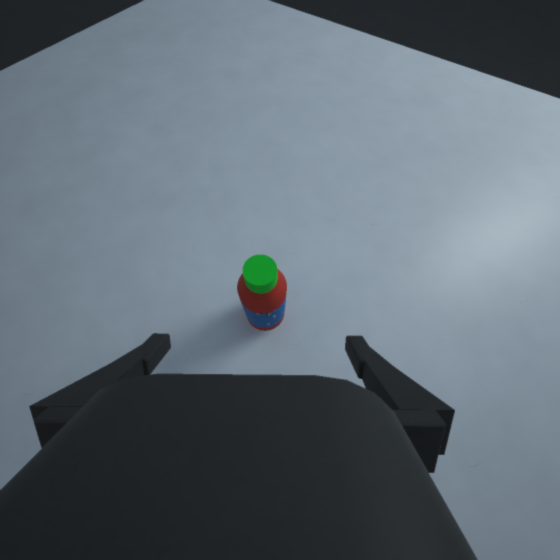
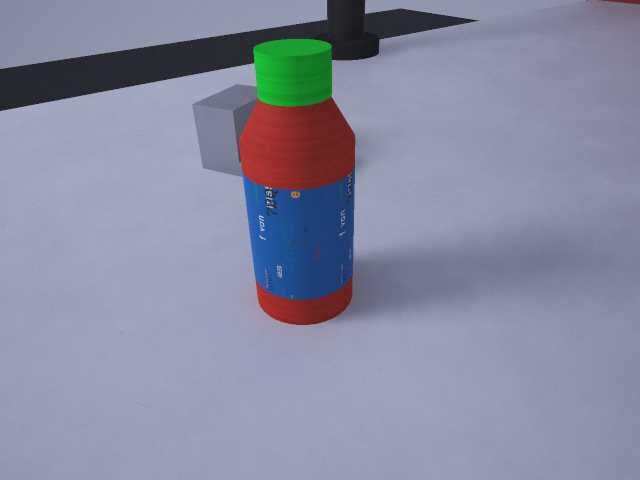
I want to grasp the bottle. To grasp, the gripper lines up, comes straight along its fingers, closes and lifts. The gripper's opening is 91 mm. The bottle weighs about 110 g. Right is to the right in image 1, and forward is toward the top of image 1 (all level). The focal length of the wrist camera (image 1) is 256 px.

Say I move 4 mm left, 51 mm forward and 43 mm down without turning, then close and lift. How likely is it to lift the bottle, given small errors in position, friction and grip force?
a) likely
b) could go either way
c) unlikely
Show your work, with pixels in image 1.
Open fingertips: [199, 283] and [319, 285]
Their height above the table: 118 mm
Way in: clear.
Between the pads: nothing. They close 5 mm short of it.
Answer: c
